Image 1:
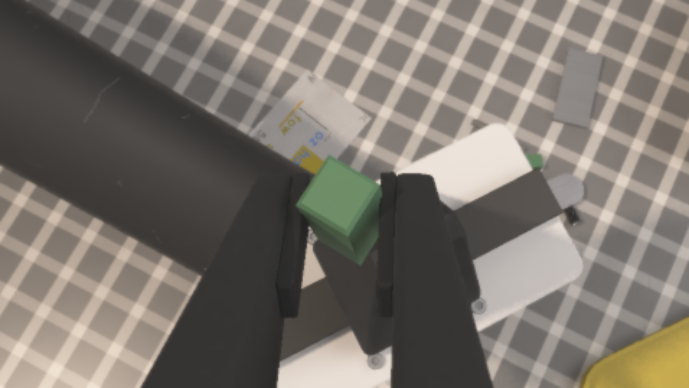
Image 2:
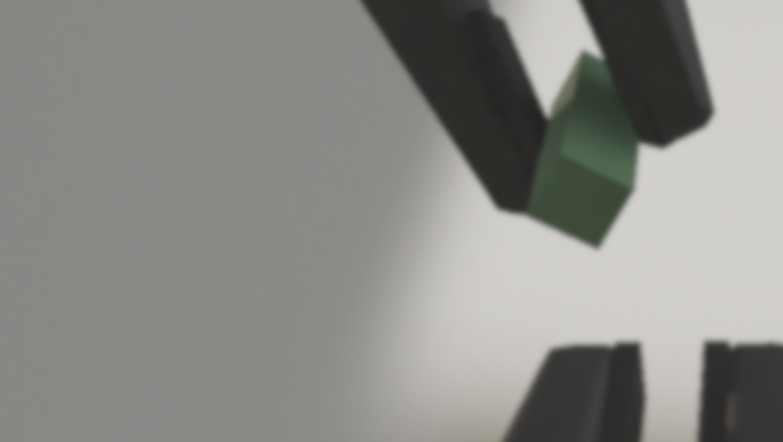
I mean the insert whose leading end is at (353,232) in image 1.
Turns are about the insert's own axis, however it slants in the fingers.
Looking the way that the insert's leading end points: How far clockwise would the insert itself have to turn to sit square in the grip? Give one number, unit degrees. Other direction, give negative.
-32

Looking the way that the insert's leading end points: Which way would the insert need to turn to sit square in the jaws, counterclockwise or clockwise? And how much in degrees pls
Counterclockwise, 32°

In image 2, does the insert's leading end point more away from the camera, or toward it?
Toward

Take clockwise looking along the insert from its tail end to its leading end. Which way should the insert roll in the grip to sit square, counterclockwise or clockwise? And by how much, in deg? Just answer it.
Counterclockwise, 32°
